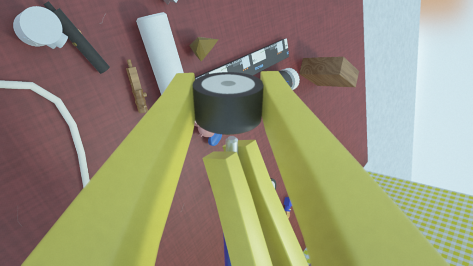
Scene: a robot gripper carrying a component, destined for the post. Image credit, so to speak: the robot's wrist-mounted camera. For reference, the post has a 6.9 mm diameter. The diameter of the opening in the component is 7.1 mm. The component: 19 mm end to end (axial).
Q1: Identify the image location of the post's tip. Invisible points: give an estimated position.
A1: [231, 138]

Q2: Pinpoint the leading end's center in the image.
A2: [228, 118]

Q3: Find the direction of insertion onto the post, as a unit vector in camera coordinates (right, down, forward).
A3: [0.01, 0.86, 0.51]

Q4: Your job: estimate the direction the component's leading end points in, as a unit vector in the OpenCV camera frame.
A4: [-0.01, 0.86, 0.51]

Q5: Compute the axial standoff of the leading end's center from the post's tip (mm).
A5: 15 mm

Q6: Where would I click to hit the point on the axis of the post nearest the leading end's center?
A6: [231, 113]

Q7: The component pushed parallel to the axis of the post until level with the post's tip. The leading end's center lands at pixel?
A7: [229, 143]

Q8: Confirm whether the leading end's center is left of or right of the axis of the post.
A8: left

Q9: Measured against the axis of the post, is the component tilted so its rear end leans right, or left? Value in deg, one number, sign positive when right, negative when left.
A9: 1

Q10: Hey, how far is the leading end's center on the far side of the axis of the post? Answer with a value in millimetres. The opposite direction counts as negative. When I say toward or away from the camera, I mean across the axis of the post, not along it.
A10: -6
